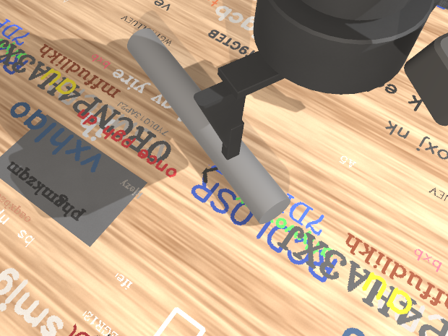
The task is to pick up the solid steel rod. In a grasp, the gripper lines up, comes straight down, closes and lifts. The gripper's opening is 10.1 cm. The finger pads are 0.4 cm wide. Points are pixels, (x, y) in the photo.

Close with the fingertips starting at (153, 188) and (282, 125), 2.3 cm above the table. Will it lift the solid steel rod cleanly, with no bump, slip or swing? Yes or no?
No
